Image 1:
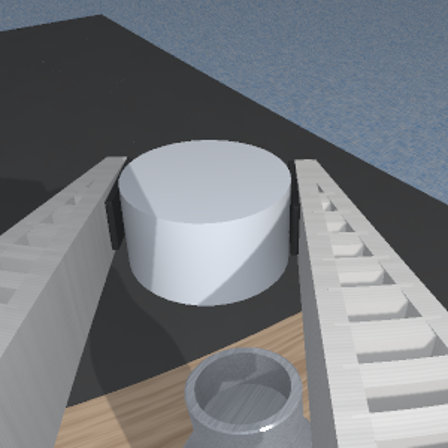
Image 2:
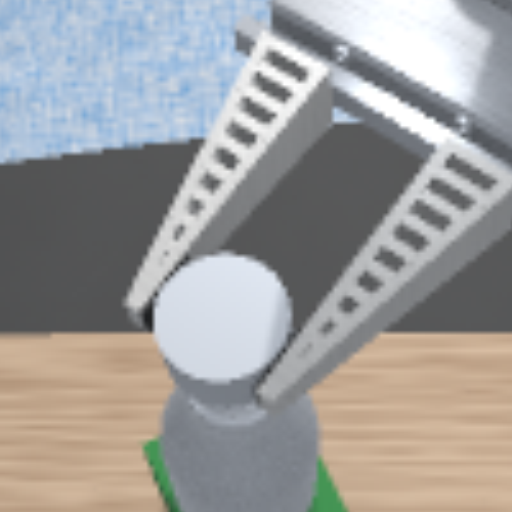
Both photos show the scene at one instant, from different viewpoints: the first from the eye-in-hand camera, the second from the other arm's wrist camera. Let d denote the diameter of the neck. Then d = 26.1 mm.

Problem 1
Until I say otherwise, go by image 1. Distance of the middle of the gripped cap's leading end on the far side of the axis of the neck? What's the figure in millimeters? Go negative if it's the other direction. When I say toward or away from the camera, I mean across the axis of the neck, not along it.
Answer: 4.5
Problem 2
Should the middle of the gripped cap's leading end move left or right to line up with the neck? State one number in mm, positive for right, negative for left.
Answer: 2.6
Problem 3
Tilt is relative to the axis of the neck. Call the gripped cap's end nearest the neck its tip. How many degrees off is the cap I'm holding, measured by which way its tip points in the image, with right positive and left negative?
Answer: -4°
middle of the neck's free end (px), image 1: (242, 386)
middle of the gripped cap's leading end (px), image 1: (208, 254)
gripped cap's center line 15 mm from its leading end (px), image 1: (205, 186)
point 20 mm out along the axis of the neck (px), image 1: (233, 327)
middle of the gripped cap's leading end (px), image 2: (229, 347)
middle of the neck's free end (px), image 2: (233, 378)
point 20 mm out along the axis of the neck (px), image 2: (231, 351)
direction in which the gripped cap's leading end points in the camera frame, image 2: [0.00, 0.34, 0.94]
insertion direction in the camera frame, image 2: [-0.06, 0.31, 0.95]
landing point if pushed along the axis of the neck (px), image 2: (234, 398)
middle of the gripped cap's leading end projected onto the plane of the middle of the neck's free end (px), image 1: (228, 373)
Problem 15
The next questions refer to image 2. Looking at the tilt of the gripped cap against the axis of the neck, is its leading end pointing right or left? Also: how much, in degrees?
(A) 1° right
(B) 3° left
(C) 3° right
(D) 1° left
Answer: C
